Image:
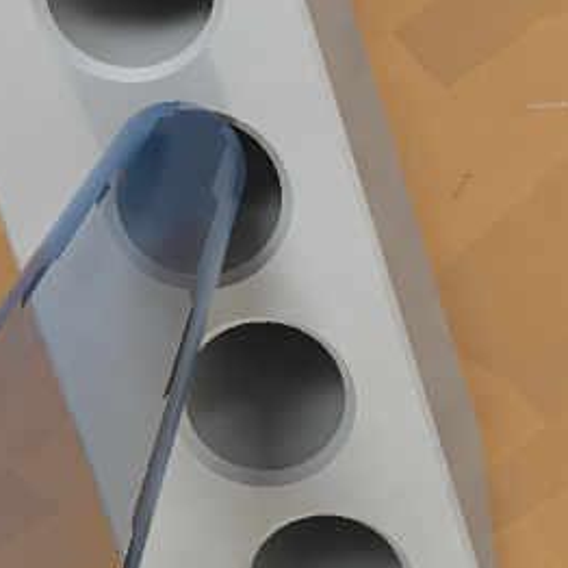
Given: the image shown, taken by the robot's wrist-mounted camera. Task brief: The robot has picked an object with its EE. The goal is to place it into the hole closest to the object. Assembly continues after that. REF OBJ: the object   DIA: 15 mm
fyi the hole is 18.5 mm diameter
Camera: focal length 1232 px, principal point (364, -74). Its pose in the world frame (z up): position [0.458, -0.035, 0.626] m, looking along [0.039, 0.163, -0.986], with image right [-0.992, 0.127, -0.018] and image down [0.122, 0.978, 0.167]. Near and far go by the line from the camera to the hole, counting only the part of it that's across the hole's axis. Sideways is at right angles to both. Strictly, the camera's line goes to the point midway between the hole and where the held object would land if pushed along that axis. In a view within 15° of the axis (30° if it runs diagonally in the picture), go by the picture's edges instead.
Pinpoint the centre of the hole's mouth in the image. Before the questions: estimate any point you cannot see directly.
(197, 201)
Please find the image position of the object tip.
(177, 166)
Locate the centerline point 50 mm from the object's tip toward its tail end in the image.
(76, 383)
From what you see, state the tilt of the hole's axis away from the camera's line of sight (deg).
24°
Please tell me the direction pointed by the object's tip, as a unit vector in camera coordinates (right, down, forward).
[-0.01, -0.10, 0.99]
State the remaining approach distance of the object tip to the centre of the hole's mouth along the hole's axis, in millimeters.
0.6 mm
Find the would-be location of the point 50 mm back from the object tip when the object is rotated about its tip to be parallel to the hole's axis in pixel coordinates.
(56, 426)
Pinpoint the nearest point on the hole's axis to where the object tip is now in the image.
(196, 203)
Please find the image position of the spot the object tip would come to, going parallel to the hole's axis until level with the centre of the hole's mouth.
(178, 164)
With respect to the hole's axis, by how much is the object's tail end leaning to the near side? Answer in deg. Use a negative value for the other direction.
4
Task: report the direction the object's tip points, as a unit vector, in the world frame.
[0.04, 0.06, -1.00]
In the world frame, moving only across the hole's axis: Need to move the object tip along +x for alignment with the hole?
no
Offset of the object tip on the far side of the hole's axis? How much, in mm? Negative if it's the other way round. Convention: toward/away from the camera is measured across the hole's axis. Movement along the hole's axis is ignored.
-3.1
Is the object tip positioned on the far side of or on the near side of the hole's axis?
near side
